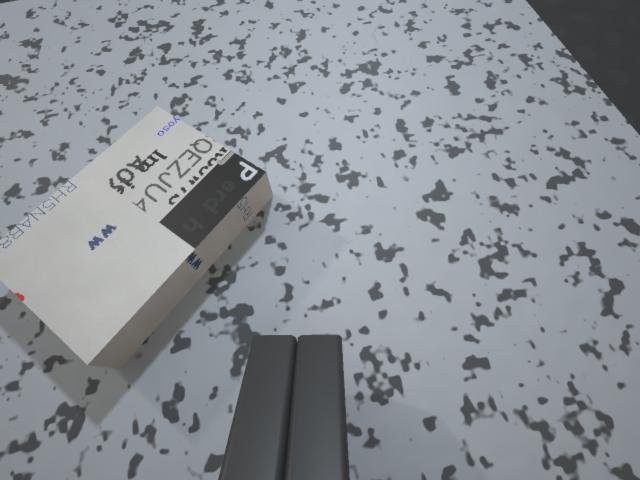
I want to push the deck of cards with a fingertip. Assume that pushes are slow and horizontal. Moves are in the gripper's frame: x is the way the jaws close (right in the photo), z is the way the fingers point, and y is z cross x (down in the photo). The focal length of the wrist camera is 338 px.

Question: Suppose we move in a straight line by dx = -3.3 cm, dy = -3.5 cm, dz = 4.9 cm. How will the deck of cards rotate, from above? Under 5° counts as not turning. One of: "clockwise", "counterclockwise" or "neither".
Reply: counterclockwise

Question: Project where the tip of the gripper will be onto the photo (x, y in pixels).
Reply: (216, 186)

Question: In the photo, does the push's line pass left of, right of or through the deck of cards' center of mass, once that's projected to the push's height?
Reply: Right of it
